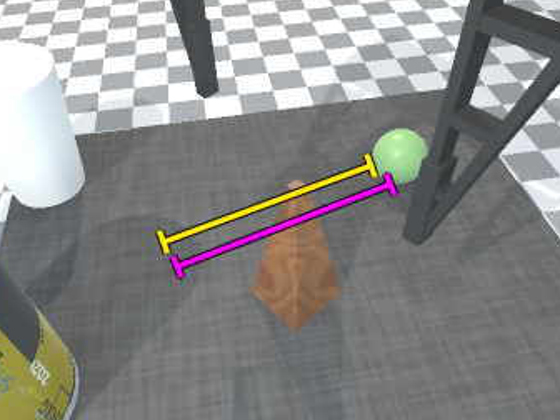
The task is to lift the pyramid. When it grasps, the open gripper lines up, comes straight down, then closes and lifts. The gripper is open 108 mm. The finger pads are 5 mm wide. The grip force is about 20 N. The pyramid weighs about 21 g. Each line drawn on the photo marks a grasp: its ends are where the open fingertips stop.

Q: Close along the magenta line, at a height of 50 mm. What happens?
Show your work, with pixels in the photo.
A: Open fingertips: (177, 266) and (390, 184)
Way in: clear.
The fingers overlap it by 25 mm from their tips.
Width at the pads: 16 mm
Once gripped, the pads press on it about 15° from head-on.
Weight: about 21 g
Center of mass: (296, 265), 4 mm horizontally from the middle of where it's gripped
The pads can hold that.
Answer: It's held firmly, and lifts cleanly.
